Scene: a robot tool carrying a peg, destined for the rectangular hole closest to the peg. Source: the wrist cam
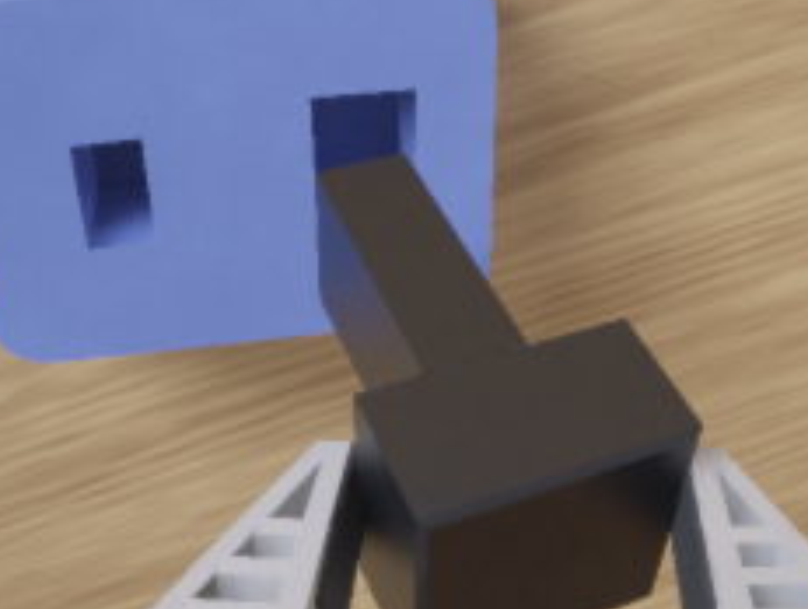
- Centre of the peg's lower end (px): (360, 228)
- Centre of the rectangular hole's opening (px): (365, 169)
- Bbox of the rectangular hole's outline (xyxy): [309, 89, 417, 246]
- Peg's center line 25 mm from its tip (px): (417, 330)
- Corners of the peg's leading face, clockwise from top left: (314, 172), (405, 152), (401, 278), (319, 299)
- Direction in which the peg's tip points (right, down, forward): [-0.46, -0.68, 0.58]
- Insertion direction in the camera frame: [-0.25, -0.60, 0.76]
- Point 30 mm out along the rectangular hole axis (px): (386, 257)
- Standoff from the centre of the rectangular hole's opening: 24 mm
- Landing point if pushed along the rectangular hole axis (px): (346, 159)
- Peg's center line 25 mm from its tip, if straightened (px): (378, 316)
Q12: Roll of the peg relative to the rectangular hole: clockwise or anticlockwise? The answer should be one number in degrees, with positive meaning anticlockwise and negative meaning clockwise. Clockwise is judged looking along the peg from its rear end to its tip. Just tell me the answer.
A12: 0.0
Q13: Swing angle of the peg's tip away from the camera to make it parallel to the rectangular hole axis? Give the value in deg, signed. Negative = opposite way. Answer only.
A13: 11.1
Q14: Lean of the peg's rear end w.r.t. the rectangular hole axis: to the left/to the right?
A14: Right
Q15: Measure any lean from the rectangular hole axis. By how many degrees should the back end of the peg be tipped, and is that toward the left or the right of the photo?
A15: 11.8°, toward the left.
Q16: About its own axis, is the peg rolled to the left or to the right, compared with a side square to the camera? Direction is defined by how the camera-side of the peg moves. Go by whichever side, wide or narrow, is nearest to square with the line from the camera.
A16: Right
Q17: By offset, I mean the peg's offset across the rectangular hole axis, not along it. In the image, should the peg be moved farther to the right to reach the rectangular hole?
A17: Yes
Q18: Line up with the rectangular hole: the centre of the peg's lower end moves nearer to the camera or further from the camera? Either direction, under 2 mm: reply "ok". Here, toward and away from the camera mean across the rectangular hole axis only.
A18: Further
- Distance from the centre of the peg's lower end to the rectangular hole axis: 4 mm
